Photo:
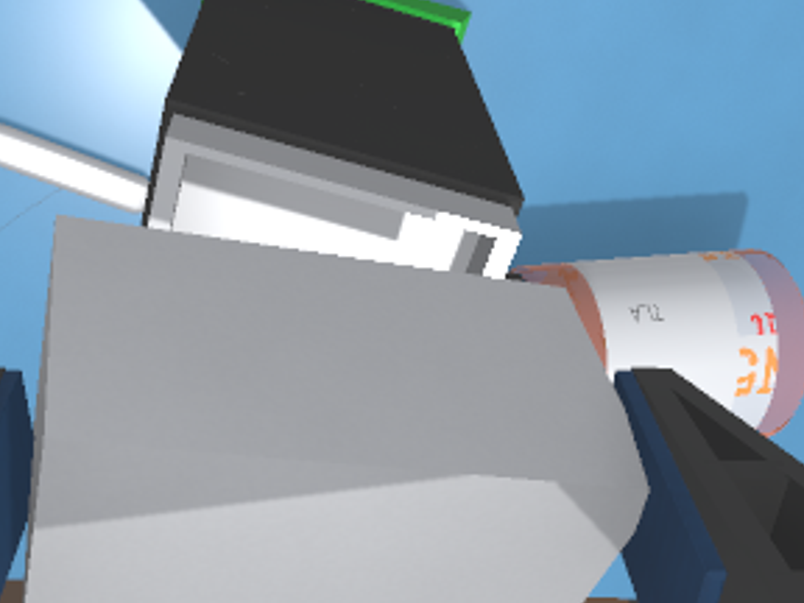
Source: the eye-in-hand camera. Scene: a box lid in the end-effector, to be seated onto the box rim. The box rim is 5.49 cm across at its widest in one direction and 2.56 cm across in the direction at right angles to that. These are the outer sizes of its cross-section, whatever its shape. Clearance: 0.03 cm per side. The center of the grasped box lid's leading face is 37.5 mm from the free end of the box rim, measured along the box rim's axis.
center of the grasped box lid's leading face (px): [295, 354]
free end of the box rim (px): [324, 263]
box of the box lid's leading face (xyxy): [34, 212, 564, 459]
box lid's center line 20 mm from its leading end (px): [318, 473]
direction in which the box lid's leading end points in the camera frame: [-0.14, -0.73, 0.67]
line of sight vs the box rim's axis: 25.2 degrees
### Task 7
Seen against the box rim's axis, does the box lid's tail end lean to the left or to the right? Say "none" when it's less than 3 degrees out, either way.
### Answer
right
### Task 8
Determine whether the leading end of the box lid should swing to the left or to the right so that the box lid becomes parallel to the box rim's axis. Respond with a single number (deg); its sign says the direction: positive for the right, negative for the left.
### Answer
+8.2
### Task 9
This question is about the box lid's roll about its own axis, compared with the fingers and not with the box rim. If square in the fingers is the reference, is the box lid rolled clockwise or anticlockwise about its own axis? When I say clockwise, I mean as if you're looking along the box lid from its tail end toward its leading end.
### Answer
clockwise
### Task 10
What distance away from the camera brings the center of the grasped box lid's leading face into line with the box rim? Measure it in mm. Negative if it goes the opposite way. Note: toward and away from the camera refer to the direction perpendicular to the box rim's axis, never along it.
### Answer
+5.5
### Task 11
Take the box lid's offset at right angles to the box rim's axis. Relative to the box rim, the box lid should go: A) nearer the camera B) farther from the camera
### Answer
B
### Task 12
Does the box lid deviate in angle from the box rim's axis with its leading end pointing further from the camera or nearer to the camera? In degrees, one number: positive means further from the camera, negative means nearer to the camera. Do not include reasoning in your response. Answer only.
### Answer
-11.0
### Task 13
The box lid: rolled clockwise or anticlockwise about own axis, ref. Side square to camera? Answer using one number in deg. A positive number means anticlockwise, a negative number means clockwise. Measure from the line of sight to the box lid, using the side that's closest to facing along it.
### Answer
-22.5
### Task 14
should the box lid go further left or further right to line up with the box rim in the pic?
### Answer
further right
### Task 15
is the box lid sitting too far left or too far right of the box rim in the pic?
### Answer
too far left
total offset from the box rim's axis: 6.8 mm
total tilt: 13.7 degrees
